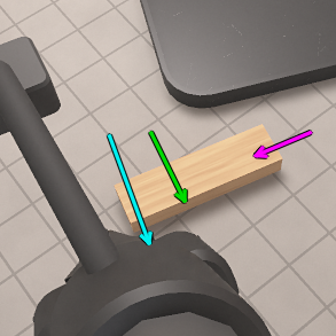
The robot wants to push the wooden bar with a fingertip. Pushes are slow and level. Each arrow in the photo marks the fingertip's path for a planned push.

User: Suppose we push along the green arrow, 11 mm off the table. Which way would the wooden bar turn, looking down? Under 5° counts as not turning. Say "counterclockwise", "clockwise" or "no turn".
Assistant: counterclockwise
